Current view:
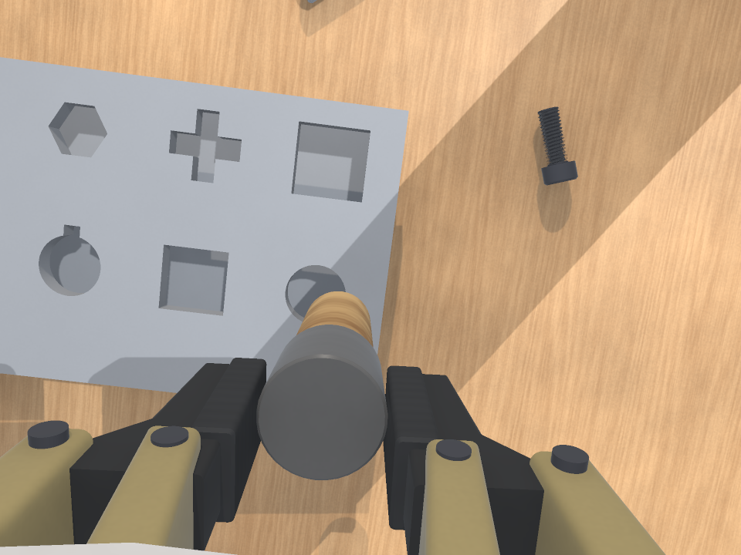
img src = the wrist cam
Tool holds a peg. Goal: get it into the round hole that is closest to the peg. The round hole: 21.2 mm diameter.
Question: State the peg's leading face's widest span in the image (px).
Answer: 51 px
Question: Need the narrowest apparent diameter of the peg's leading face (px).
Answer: 50 px
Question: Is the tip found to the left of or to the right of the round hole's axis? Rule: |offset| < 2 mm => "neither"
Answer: Right
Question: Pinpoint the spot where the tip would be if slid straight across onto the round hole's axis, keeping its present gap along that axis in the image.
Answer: [309, 308]
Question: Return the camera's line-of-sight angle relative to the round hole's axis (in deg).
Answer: 10 degrees
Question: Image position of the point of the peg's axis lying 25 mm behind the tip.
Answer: [334, 341]
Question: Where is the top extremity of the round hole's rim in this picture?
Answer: [315, 265]
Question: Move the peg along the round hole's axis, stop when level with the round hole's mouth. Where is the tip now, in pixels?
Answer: [340, 306]
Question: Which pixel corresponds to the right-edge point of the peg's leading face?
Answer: [363, 321]
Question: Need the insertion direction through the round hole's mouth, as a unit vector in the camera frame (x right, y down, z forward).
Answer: [-0.02, -0.12, 0.99]
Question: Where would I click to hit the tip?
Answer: [338, 322]
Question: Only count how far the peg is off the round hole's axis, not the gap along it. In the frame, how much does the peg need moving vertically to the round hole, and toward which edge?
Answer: 4.2 mm, toward the top edge
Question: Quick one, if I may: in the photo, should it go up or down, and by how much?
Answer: Up, 4.2 mm
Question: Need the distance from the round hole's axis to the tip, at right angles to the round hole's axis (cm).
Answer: 0.97 cm
